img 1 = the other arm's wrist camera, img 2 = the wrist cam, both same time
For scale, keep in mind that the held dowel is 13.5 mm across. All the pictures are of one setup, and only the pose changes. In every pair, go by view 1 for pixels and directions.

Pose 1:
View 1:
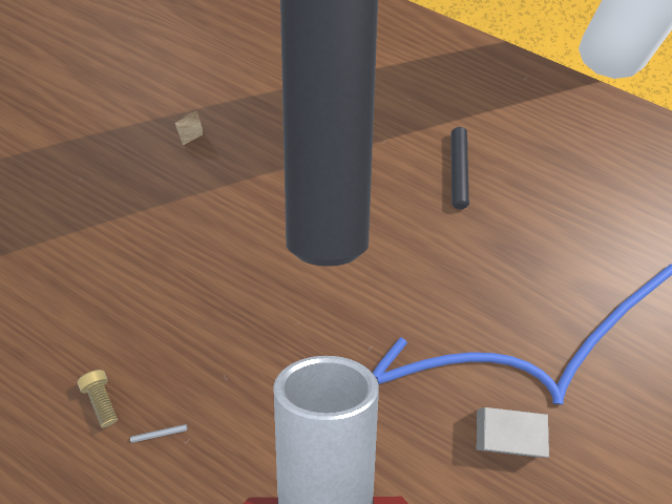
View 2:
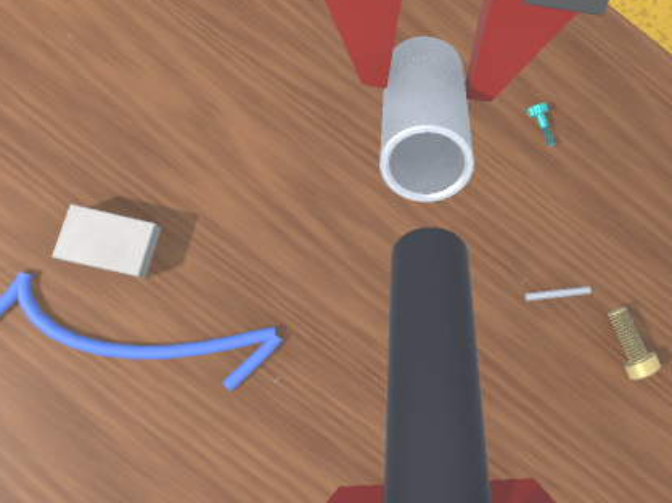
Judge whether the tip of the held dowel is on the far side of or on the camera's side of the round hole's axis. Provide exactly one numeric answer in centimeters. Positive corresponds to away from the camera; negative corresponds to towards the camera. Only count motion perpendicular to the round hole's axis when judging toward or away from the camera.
0.00

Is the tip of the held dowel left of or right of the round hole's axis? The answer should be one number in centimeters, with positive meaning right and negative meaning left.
0.00

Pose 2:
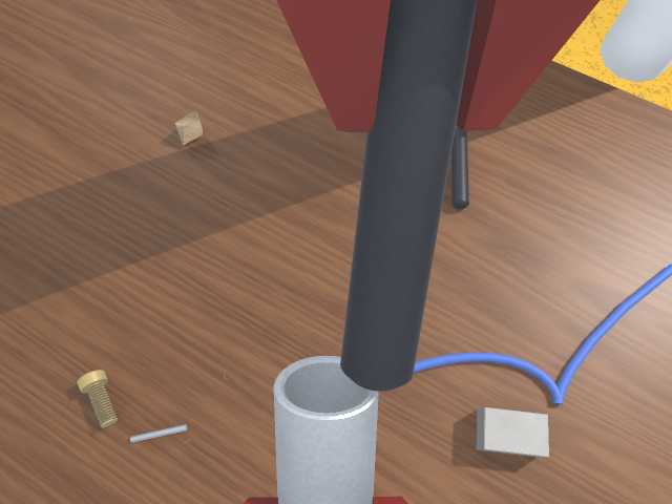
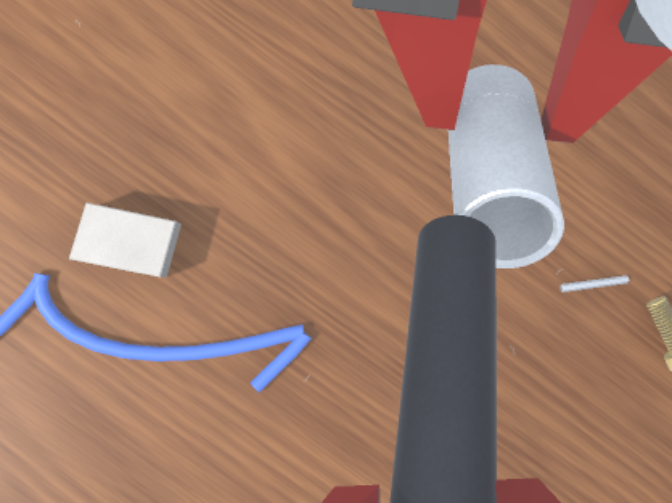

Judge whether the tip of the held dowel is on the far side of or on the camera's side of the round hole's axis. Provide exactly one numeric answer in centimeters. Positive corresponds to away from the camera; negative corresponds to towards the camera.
0.22

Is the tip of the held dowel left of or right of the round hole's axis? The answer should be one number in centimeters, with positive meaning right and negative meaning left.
0.90

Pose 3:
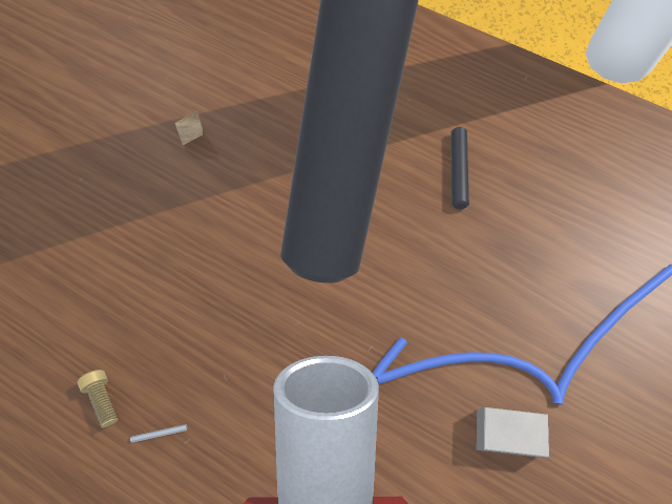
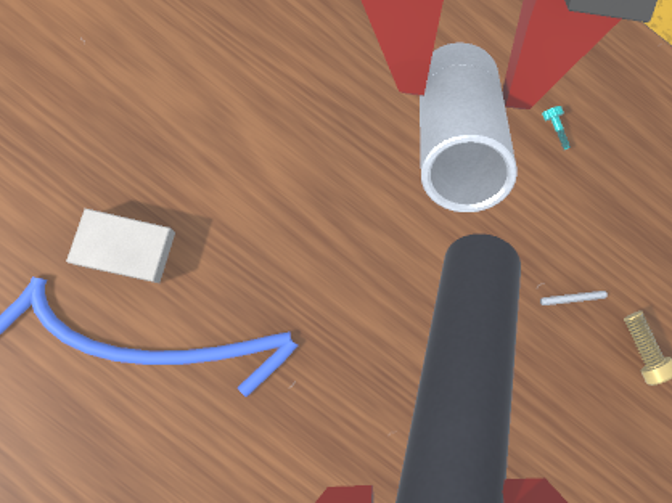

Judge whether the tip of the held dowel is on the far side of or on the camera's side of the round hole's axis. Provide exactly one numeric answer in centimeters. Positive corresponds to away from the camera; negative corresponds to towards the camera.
0.16

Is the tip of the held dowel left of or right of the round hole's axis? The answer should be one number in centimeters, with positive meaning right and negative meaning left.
-0.15

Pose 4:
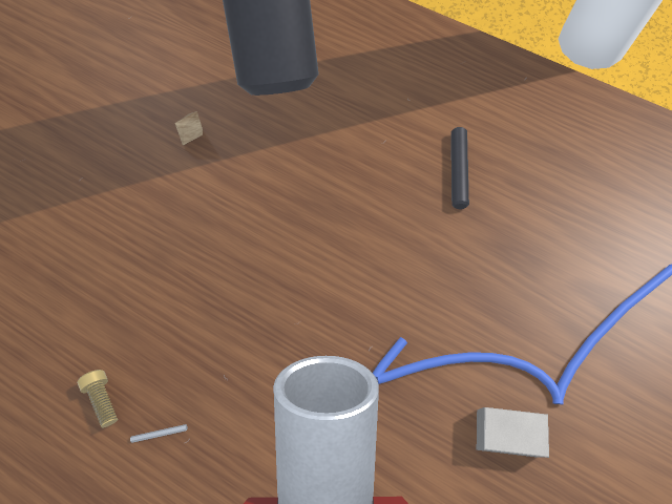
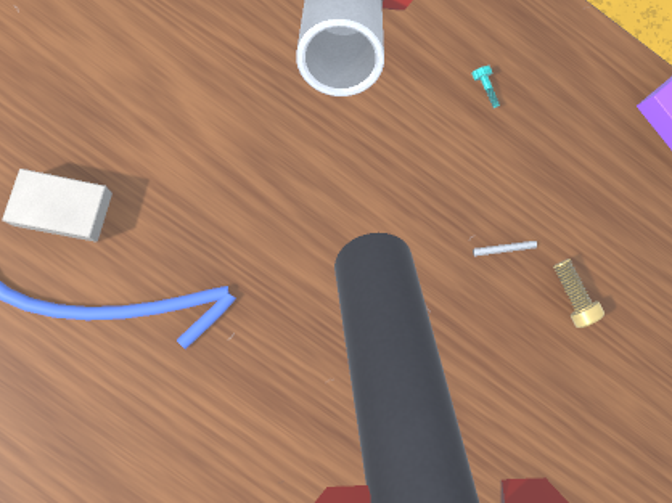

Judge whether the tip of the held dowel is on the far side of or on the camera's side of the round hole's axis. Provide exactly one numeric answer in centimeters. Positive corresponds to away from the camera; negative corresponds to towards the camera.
1.17

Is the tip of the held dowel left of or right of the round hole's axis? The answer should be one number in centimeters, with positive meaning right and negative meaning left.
-0.76

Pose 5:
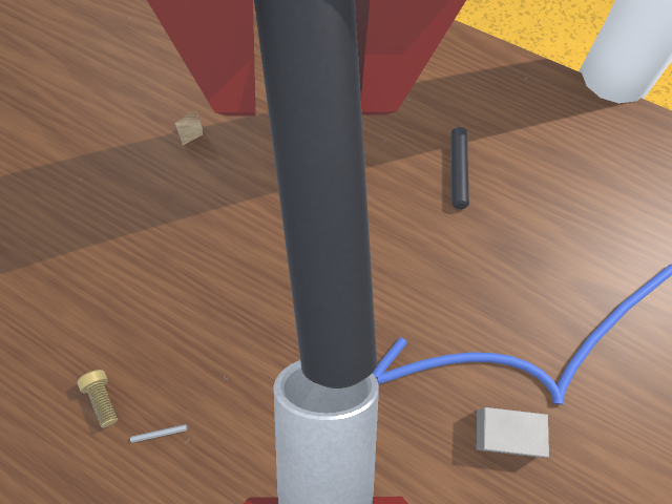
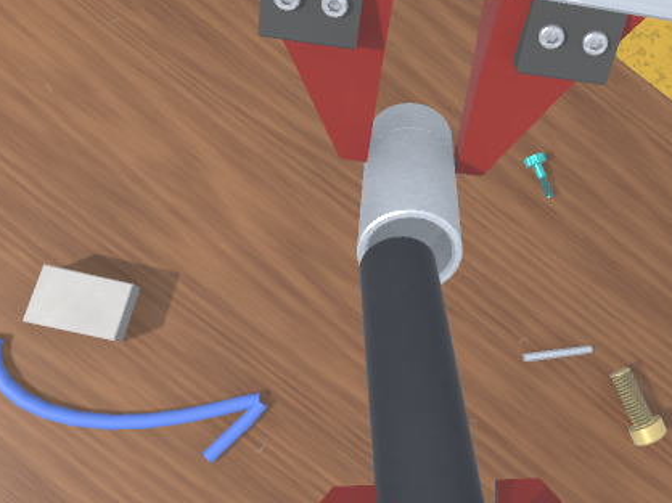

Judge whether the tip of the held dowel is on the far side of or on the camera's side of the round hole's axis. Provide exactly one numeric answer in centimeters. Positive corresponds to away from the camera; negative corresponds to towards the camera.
-0.06

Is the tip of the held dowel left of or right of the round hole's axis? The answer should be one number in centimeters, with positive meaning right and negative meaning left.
0.24
